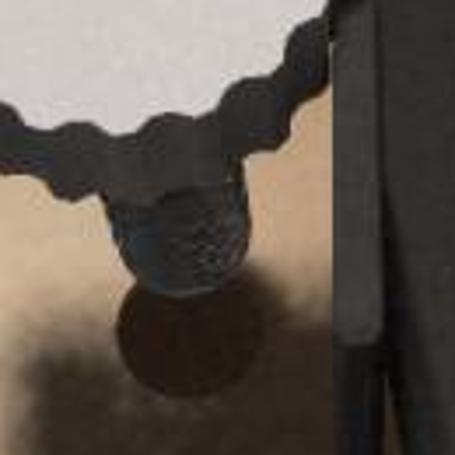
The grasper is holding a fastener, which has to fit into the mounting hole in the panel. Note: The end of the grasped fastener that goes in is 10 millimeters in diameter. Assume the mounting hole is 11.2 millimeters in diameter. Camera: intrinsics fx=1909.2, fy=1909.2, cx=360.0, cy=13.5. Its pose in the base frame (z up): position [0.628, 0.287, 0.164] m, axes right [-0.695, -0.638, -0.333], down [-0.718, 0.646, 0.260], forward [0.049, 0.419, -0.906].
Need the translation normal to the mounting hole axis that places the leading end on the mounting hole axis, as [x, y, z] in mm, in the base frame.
[-2.4, 1.5, 2.5]
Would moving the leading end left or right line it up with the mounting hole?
left
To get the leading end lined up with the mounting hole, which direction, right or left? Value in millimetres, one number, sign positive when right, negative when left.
-1
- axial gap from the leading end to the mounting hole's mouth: 9 mm
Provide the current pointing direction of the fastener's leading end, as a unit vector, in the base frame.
[-0.29, 0.67, -0.68]
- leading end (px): (184, 234)
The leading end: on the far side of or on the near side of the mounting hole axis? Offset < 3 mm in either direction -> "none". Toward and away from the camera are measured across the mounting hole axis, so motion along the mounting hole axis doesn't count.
far side
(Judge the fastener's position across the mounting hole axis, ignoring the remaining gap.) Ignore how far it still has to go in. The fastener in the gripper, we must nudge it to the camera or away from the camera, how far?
To the camera, 4 mm.
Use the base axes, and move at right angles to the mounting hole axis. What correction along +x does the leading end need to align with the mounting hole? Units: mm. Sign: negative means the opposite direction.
-2
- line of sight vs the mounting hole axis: 19°
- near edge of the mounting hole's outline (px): (207, 396)
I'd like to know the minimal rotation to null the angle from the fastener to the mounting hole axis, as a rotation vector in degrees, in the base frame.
[0, 0, 0]
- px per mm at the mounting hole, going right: 13.4
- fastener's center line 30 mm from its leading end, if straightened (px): (140, 45)
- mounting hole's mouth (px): (190, 326)
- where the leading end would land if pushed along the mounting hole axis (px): (194, 278)
